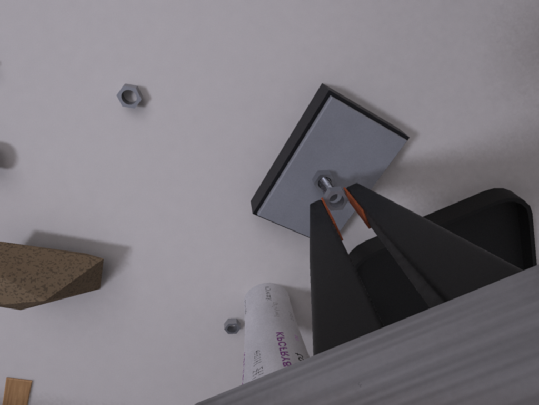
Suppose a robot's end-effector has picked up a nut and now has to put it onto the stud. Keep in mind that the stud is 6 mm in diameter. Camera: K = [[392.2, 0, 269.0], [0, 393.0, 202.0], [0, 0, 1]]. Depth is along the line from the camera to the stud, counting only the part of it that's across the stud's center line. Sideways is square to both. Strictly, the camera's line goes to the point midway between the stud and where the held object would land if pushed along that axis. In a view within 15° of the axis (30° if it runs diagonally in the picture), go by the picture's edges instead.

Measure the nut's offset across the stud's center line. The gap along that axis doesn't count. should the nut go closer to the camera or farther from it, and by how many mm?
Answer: farther from the camera, 1.2 mm

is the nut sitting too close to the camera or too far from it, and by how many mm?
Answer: too close to the camera, 1.2 mm

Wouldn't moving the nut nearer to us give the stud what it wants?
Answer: No

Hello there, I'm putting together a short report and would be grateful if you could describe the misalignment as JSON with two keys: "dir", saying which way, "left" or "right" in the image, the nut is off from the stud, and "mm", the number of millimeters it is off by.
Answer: {"dir": "right", "mm": 1.1}

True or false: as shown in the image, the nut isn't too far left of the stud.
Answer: True

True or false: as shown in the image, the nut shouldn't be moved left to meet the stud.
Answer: False
